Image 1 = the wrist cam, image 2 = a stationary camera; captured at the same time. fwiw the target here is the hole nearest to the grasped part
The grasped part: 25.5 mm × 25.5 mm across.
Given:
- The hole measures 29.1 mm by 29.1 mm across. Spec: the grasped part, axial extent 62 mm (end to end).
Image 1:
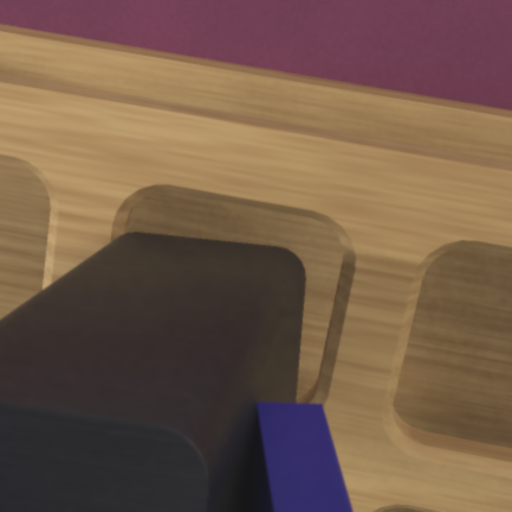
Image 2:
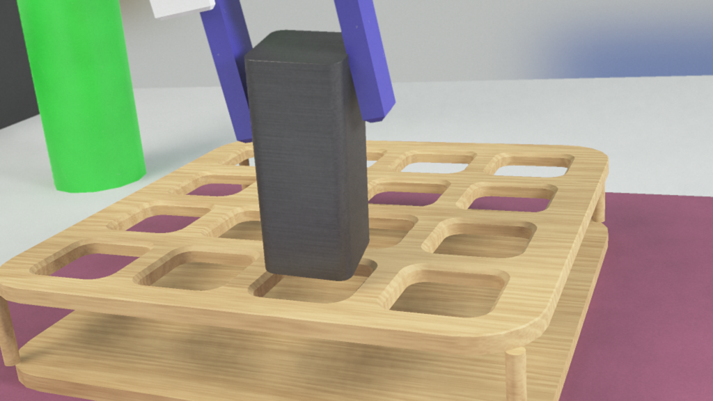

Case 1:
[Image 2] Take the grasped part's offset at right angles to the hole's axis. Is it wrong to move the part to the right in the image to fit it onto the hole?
Yes

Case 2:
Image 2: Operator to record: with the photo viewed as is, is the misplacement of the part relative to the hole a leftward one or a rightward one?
Rightward

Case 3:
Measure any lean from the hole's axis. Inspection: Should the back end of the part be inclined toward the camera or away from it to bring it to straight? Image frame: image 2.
The back end should be inclined 10° away from the camera.

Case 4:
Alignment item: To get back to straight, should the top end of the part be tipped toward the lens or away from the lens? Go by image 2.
The top end should be tipped 10° away from the lens.

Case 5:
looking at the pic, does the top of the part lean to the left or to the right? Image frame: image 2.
right

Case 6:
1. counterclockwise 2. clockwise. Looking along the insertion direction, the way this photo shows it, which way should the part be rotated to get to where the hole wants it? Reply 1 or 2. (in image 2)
2

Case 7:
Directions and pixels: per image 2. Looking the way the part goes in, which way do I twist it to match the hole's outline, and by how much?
Clockwise, 6°
